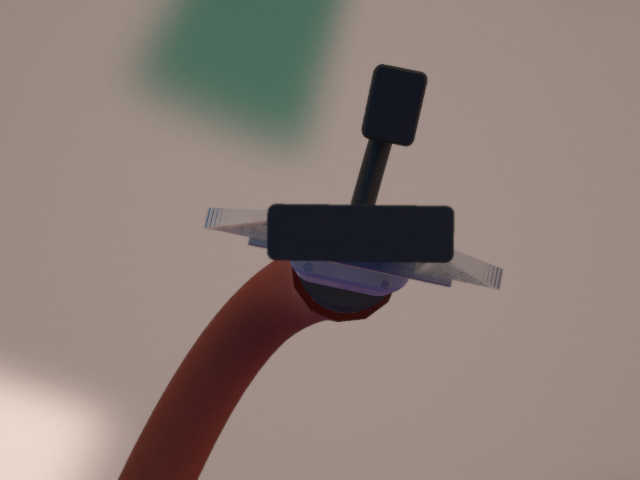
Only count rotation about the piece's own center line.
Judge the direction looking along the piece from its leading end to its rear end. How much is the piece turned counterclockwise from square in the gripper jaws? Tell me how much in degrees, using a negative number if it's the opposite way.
11

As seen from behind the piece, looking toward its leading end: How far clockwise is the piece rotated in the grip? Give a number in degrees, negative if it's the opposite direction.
11

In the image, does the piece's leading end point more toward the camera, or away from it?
toward
